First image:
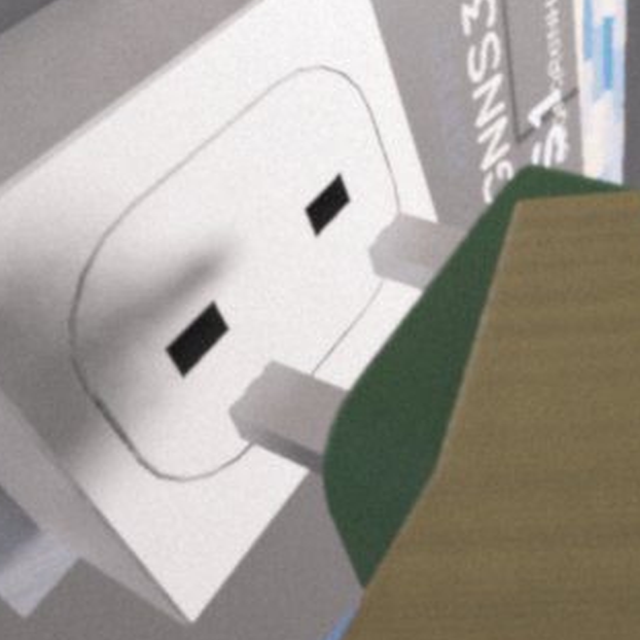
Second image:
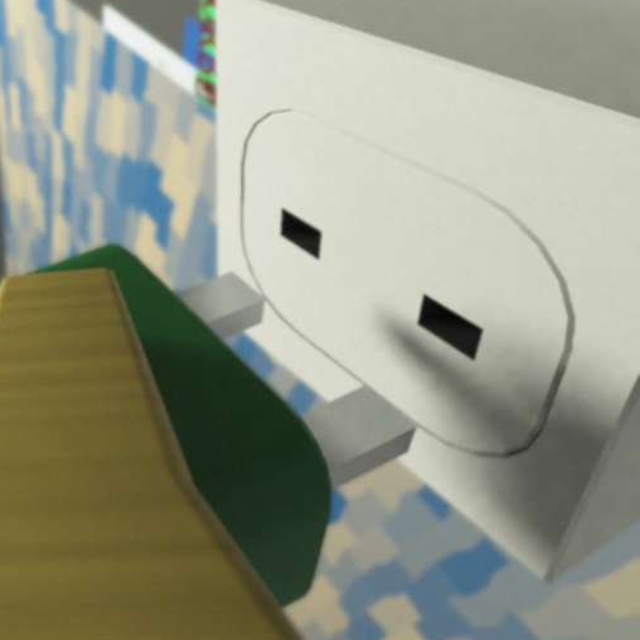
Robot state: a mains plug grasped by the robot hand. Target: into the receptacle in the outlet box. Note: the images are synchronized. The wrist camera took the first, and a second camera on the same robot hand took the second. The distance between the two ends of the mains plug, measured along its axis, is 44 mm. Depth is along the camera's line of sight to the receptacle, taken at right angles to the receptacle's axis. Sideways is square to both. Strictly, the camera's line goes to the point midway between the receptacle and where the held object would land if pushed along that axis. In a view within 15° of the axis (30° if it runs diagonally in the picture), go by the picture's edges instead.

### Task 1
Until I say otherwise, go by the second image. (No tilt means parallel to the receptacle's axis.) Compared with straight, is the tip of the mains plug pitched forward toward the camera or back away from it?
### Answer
The tip is pitched back away from the camera.

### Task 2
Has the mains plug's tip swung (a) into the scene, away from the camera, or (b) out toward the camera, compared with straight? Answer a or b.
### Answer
a

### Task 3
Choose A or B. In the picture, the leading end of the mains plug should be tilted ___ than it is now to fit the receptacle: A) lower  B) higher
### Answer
B

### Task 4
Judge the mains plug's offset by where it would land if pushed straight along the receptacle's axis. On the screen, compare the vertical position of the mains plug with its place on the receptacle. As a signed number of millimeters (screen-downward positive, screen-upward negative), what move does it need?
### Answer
-5 mm

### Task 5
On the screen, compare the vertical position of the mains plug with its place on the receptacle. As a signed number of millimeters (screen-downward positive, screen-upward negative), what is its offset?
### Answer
+5 mm

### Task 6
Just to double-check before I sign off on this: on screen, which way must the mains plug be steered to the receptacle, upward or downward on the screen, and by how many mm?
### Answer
Upward, 5 mm

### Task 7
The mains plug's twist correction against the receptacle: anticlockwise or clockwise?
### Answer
The twist correction is anticlockwise.

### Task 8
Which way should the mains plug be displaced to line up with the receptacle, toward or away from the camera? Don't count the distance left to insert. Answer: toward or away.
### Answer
away

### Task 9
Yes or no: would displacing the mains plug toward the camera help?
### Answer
No

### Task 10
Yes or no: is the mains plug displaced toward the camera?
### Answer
Yes
